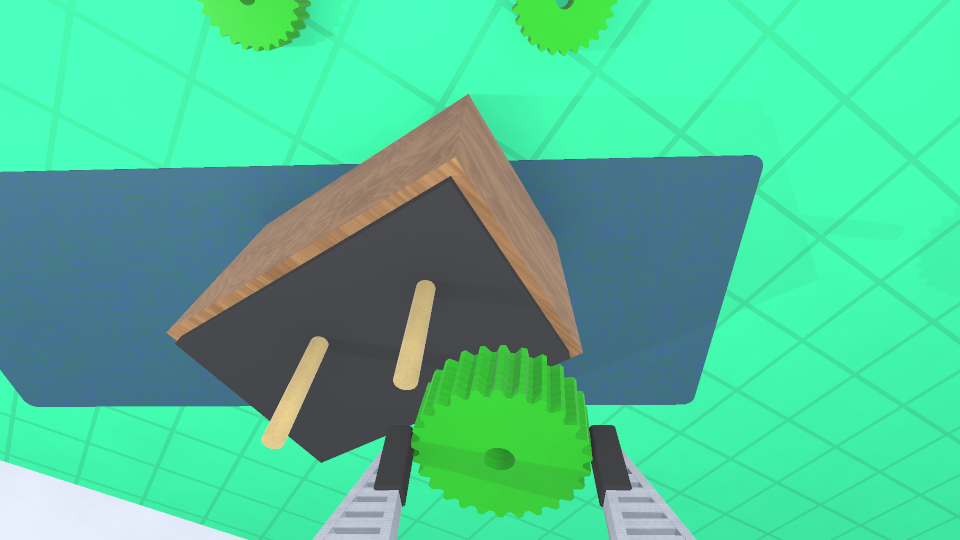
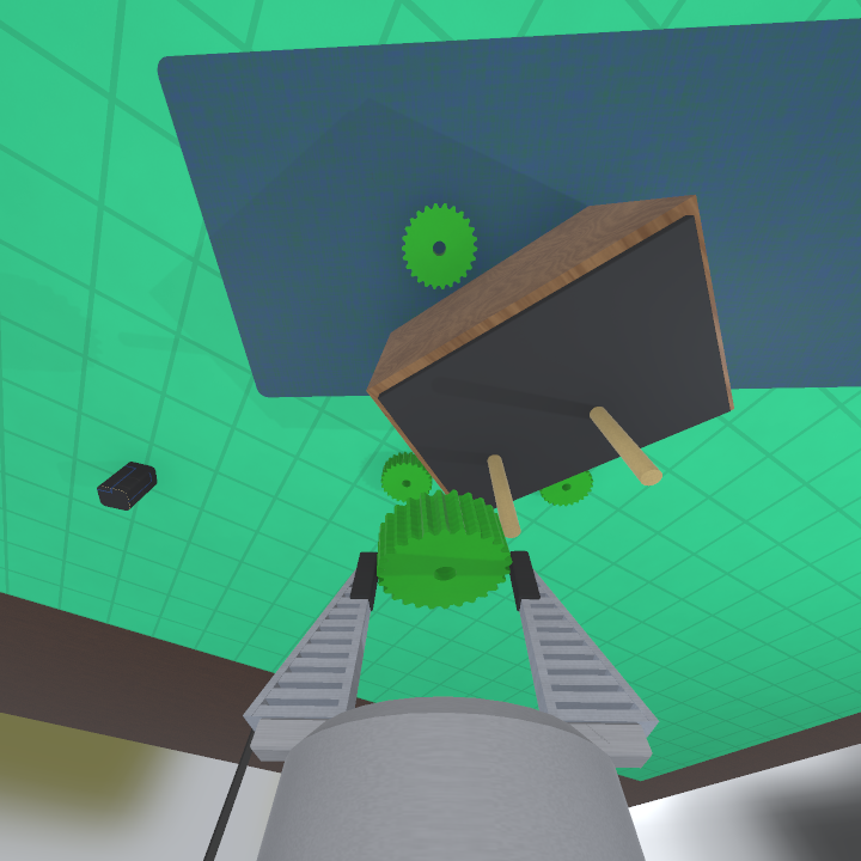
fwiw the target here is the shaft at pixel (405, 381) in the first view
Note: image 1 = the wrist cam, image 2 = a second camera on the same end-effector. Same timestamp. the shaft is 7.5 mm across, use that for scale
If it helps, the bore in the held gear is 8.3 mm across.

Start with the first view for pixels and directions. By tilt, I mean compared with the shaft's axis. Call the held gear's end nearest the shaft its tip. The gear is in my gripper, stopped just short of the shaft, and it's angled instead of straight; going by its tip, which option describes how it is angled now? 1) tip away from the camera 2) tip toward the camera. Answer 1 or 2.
1
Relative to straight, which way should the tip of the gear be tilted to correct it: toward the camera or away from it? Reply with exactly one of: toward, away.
toward
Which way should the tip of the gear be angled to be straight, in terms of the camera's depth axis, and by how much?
Toward the camera, 3°
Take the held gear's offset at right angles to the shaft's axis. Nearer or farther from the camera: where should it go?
nearer
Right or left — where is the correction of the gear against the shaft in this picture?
Left
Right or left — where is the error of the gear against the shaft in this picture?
Right
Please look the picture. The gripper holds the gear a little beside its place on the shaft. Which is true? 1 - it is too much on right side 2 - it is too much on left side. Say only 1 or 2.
1
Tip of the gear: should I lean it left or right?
Left.
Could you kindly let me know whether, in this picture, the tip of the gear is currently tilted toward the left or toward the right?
The tip is tilted toward the right.
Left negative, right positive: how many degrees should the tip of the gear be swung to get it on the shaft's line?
-6°
